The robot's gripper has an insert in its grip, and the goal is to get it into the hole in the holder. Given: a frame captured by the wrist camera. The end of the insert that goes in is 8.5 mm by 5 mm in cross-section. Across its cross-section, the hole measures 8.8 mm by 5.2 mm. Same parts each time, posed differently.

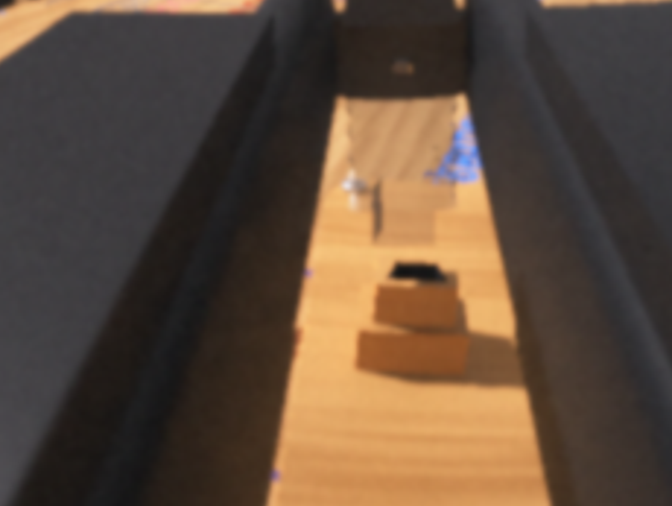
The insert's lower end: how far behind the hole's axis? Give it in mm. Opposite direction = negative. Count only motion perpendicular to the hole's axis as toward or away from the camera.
+0.1
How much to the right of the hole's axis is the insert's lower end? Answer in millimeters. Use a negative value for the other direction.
-2.2
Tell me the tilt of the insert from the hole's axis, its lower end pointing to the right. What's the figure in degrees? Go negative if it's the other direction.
+5
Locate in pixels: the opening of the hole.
[416, 271]
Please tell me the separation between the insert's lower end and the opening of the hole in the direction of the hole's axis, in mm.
5.4 mm

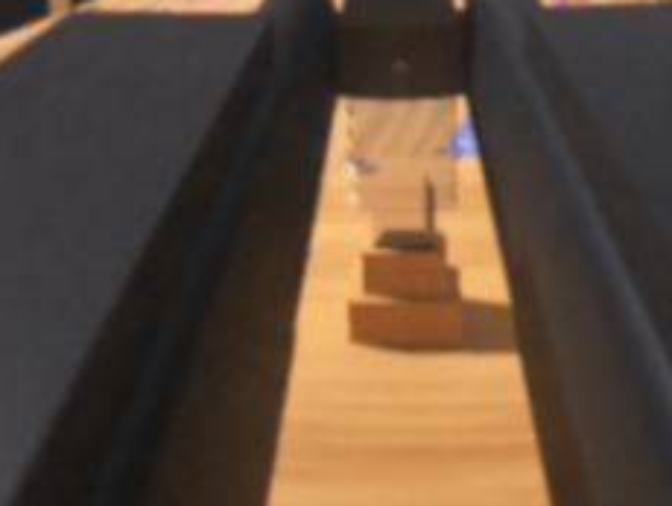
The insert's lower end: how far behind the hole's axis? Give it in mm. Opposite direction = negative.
0.0
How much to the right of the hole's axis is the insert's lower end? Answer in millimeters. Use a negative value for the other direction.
0.0
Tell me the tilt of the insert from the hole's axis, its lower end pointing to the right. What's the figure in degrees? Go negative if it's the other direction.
0
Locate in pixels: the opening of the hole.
[404, 238]
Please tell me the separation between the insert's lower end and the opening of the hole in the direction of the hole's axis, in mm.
0.2 mm

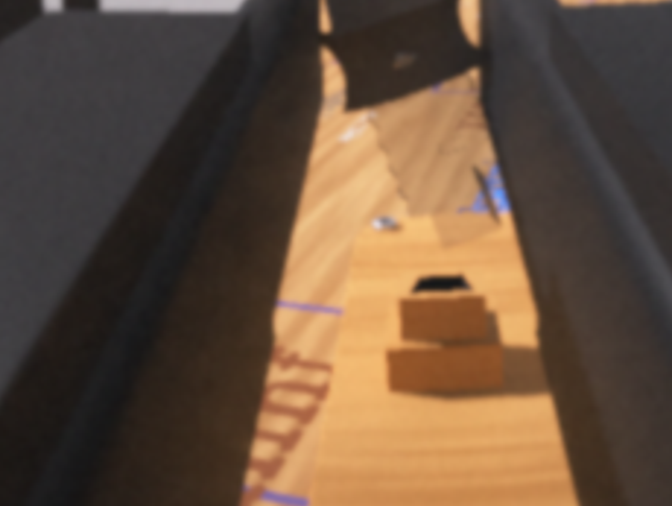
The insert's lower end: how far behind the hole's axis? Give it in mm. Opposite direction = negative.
+1.0
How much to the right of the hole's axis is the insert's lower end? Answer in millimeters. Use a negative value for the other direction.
+4.4
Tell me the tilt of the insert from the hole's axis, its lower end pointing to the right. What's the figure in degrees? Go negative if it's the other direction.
+17
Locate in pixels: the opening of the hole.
[441, 283]
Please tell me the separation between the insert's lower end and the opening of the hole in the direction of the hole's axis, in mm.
7.2 mm

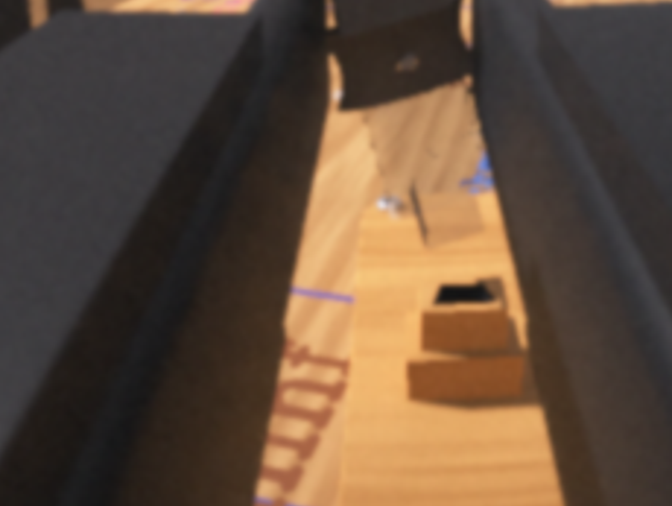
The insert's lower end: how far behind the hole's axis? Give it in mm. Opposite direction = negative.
+5.4
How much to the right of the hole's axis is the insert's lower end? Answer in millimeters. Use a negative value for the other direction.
-1.6
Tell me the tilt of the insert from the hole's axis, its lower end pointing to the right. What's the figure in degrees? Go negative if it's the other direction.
+14
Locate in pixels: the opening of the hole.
[463, 293]
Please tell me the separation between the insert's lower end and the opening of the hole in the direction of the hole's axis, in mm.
6.4 mm

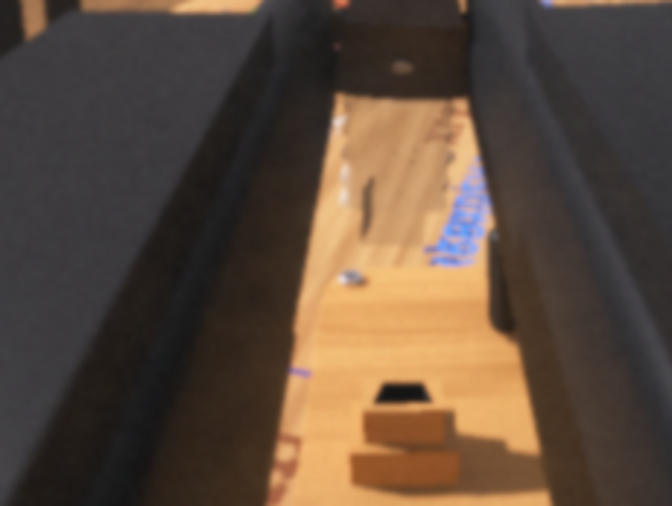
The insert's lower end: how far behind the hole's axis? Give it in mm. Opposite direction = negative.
+7.1
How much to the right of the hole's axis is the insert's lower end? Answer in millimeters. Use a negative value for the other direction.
-1.0
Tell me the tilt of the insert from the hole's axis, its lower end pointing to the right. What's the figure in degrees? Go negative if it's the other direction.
-4
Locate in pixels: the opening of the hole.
[402, 393]
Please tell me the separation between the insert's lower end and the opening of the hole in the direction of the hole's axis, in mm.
23.0 mm

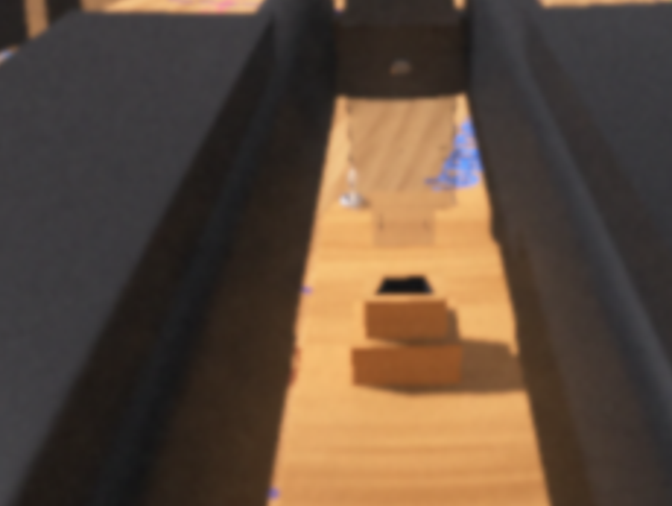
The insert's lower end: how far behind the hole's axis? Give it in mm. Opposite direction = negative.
0.0
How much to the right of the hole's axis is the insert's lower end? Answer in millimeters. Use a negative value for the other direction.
0.0
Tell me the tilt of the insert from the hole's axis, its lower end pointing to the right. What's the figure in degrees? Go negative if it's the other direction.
0
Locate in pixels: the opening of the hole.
[404, 285]
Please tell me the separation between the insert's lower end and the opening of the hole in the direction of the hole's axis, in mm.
8.1 mm

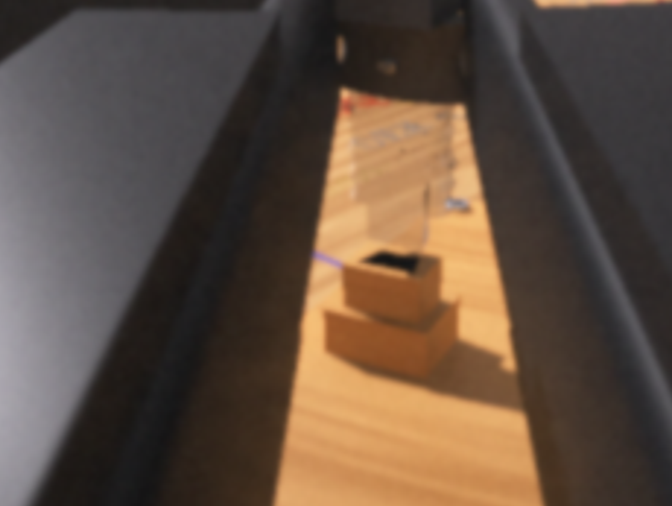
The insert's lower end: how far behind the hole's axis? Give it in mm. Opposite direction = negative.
+2.1
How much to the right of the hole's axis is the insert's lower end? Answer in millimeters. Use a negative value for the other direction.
+1.4
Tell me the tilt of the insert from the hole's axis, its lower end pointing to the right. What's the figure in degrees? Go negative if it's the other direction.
+1
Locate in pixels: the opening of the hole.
[392, 260]
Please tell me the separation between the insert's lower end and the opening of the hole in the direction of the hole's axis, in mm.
2.6 mm

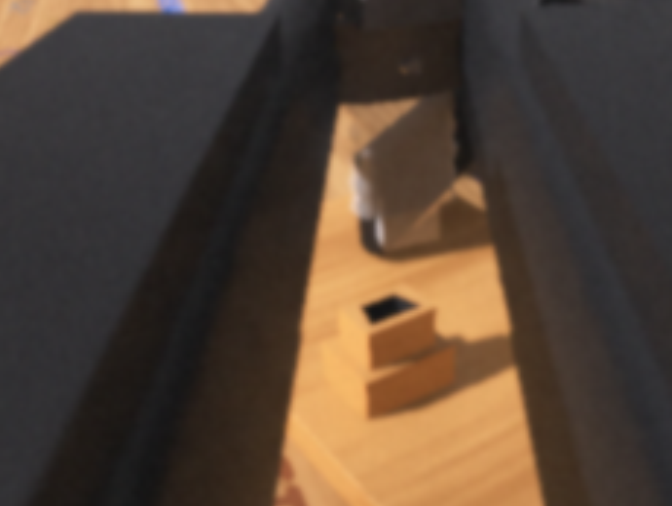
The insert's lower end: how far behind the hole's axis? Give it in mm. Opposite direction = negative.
+1.1
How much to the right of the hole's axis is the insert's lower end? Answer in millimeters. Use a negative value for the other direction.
+2.6
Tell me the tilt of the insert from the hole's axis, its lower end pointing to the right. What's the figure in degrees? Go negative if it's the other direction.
0
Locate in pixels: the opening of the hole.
[387, 307]
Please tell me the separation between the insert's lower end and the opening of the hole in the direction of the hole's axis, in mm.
11.3 mm
